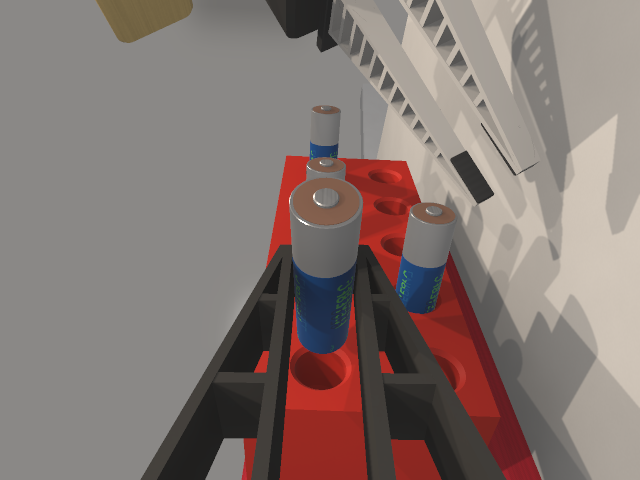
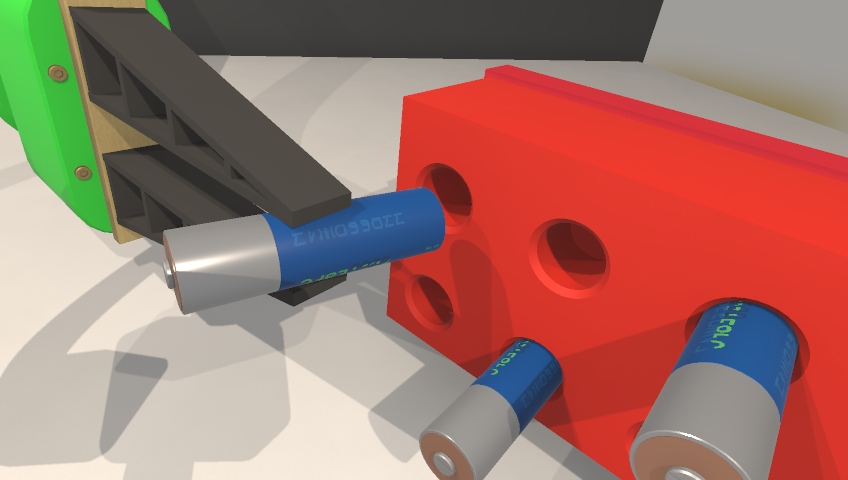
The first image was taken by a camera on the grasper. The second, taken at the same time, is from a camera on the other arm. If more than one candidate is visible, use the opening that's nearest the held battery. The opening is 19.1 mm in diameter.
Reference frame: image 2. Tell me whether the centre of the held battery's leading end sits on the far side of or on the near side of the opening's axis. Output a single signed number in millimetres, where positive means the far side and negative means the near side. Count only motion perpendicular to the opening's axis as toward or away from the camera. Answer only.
-3.4

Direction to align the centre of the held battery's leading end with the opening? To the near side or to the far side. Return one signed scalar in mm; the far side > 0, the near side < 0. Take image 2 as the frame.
3.4

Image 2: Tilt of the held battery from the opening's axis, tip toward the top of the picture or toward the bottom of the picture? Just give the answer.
Down

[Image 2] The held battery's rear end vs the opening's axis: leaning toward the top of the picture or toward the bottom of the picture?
Up

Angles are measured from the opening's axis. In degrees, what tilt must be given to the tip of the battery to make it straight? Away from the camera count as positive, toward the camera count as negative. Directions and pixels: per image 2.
+11°

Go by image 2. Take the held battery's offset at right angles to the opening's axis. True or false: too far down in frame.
True

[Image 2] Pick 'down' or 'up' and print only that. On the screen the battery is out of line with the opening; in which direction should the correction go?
up
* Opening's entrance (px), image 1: (320, 365)
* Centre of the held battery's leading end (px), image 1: (322, 331)
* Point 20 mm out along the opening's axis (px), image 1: (323, 325)
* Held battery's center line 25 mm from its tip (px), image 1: (323, 291)
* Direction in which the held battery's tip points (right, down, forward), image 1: [-0.01, 0.63, 0.78]
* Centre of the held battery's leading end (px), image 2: (427, 219)
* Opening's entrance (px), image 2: (442, 199)
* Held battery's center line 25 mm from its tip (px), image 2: (346, 236)
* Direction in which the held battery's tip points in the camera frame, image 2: [0.83, -0.20, 0.52]
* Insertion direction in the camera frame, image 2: [0.65, -0.36, 0.67]
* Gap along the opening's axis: 12.8 mm
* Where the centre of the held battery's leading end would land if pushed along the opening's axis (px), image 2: (454, 205)
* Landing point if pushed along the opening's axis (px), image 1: (320, 355)
